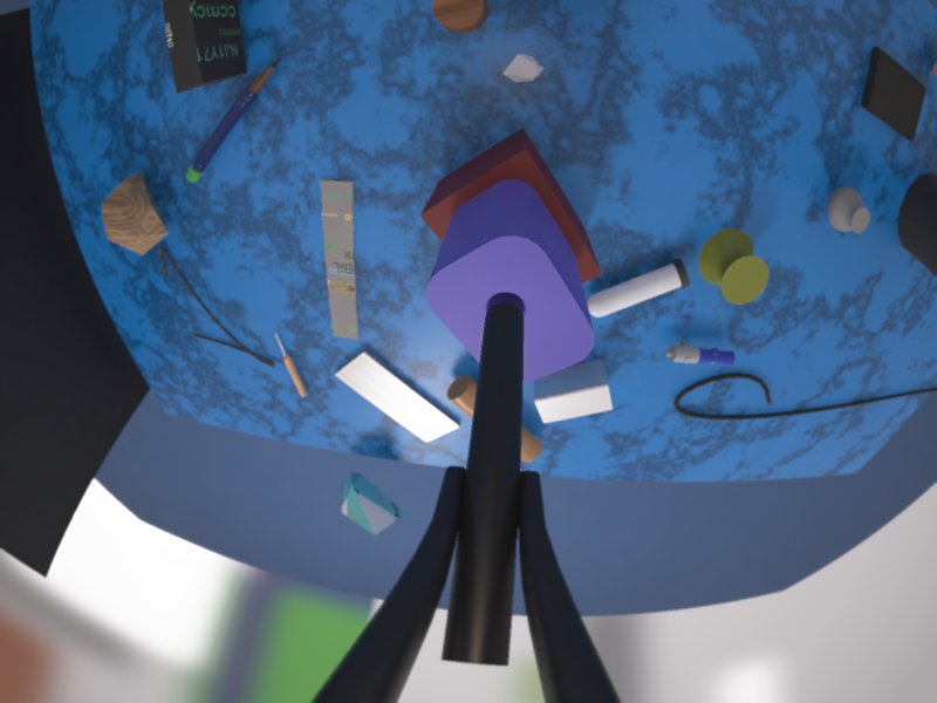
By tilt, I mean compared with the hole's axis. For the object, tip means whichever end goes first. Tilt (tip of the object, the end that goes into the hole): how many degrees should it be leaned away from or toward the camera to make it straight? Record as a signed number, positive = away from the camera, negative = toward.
3°

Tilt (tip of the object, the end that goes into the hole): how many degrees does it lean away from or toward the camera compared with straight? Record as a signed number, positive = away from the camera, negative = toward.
-3°

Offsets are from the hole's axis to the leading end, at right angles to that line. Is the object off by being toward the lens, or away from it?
Toward the lens, 13.2 mm.

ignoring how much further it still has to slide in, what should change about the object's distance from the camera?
make it farther

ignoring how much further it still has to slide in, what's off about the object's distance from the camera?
it's too close
